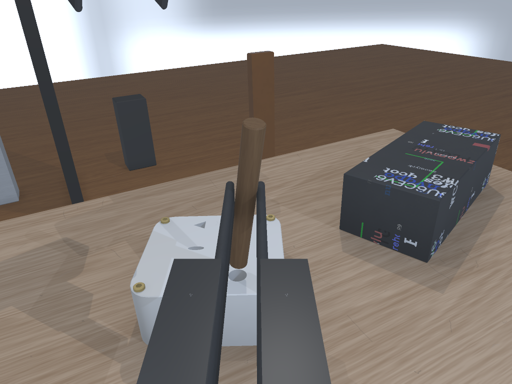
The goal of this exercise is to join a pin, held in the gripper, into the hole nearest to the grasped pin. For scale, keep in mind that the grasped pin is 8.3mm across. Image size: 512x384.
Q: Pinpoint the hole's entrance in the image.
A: (237, 275)

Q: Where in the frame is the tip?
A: (238, 262)

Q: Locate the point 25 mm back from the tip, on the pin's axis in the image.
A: (242, 222)

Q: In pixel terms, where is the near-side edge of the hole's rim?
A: (237, 281)

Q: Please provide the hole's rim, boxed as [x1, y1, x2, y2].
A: [228, 269, 246, 281]

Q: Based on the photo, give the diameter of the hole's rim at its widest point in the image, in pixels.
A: 19

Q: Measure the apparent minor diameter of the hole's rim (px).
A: 12

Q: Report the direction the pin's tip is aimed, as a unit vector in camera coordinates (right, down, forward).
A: [-0.11, 0.78, 0.62]

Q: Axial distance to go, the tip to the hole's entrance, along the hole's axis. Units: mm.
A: 7.4 mm

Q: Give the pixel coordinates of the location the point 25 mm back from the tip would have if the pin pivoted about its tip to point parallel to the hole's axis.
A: (235, 215)

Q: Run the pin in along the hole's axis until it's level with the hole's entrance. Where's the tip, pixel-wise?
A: (239, 275)

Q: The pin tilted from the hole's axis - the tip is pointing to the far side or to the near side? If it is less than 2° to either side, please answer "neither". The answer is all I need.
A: far side

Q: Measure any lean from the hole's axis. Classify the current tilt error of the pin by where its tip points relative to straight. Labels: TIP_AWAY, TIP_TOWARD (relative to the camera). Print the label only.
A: TIP_AWAY

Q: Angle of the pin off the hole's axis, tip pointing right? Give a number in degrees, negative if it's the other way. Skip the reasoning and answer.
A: -6.8

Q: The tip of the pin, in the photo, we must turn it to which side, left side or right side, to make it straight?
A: right
